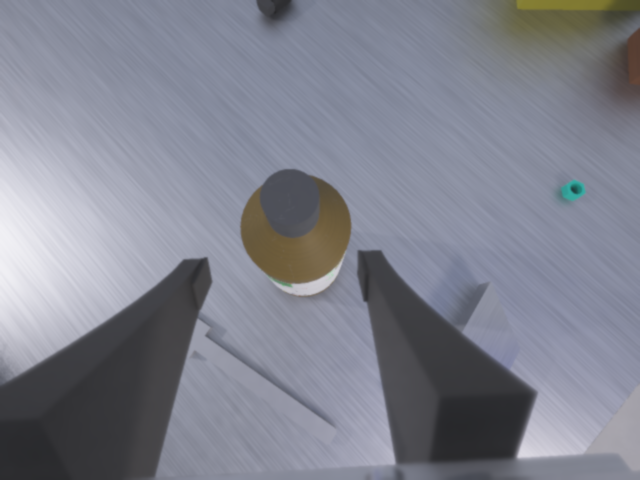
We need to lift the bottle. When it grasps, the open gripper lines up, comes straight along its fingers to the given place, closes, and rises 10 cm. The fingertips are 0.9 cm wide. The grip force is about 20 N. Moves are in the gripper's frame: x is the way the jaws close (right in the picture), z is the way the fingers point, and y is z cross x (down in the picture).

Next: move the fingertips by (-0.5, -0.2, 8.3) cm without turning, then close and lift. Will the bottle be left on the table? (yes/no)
no

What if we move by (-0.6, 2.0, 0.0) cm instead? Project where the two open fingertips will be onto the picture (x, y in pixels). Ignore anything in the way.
(202, 320) and (338, 313)

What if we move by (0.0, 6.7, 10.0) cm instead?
(264, 279) and (336, 275)

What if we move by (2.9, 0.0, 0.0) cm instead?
(303, 265) and (449, 258)

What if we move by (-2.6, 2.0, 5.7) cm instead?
(189, 246) and (286, 241)
